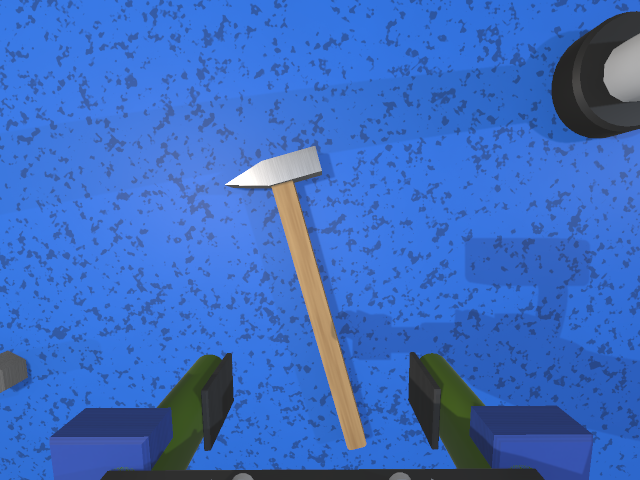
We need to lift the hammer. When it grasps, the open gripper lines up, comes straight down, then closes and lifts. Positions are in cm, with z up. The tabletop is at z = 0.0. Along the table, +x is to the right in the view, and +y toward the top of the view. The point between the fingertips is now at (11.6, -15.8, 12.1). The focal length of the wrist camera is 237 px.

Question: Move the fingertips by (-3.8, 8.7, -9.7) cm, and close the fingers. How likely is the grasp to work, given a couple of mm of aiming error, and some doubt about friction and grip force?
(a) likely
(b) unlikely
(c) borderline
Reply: b

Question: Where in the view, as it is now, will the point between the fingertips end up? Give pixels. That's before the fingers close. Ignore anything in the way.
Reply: (273, 194)

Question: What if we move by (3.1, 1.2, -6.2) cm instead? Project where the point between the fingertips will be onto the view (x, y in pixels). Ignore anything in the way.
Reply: (365, 299)

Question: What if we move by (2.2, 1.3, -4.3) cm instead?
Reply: (357, 308)

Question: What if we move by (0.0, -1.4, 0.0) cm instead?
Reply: (320, 407)

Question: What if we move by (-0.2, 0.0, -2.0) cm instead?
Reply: (316, 349)

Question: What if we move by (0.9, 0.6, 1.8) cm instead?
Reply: (345, 394)

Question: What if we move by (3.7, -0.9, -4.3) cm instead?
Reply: (381, 343)

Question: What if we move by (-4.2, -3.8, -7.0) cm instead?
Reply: (264, 361)

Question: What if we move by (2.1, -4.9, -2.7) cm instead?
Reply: (357, 426)
